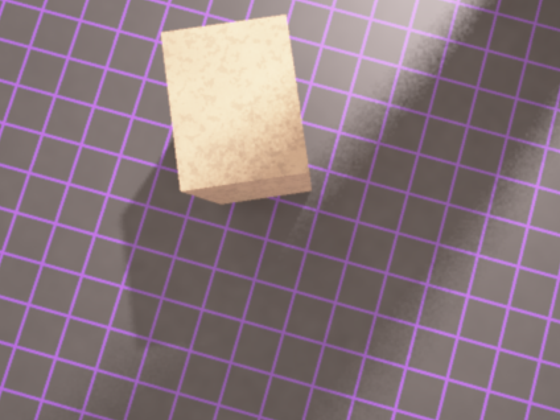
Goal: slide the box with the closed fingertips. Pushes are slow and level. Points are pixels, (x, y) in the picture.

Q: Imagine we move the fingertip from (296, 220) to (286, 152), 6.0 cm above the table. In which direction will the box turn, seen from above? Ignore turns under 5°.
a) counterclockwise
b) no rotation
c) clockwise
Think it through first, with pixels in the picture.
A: In the picture, it goes mostly up.
The center of mass is at (248, 124). Projected to the push's height, it's at (241, 113).
The push's line passes right of the center of mass.
Pushing up, right of the center of mass, turns it counterclockwise.
Answer: a
